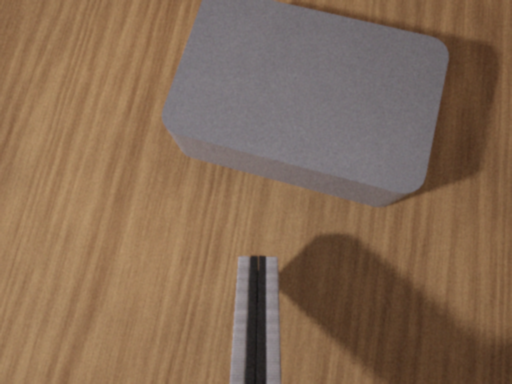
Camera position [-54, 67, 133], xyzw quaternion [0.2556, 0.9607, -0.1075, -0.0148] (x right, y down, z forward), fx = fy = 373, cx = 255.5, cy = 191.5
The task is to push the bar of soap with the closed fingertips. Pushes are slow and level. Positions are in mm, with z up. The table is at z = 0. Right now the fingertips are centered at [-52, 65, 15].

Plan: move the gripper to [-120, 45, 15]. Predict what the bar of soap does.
It slides, and turns counterclockwise by about 35° (seen from above).

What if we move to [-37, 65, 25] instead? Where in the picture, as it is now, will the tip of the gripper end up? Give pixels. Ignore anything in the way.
[210, 300]

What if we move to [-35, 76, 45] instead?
[216, 355]

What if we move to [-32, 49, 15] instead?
[177, 257]

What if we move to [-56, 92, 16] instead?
[314, 346]
